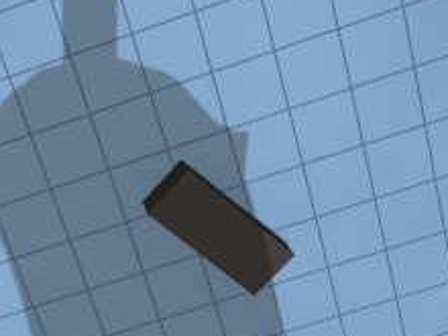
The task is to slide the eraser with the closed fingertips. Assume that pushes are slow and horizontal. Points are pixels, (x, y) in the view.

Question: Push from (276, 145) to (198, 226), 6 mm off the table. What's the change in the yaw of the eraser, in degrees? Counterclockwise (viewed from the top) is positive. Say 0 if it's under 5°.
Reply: 36
